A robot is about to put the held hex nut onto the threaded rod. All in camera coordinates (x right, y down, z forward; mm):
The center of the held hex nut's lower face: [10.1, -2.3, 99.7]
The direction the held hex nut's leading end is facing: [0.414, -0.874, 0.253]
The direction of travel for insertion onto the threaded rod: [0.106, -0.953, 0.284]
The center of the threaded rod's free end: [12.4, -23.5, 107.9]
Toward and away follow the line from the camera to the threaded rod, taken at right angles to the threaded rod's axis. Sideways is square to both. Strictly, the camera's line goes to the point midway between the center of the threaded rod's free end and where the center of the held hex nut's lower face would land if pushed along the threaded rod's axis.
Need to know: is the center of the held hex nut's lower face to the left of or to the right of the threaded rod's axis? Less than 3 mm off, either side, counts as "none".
none

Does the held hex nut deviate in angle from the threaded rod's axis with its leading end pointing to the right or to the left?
right

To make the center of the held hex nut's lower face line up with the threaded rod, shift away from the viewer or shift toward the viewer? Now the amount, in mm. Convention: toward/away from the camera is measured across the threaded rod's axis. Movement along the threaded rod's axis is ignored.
away, 2 mm
